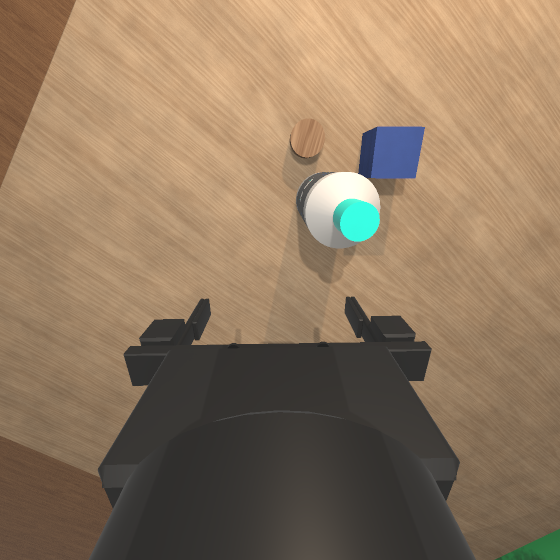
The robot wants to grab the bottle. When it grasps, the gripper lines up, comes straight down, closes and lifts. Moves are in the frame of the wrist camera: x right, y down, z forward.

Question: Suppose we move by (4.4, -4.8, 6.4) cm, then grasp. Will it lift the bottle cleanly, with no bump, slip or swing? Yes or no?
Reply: No

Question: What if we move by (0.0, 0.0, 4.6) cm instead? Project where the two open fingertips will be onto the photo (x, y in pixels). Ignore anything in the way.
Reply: (226, 300) and (329, 298)

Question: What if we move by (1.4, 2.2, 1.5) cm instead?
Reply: (238, 339) and (360, 337)
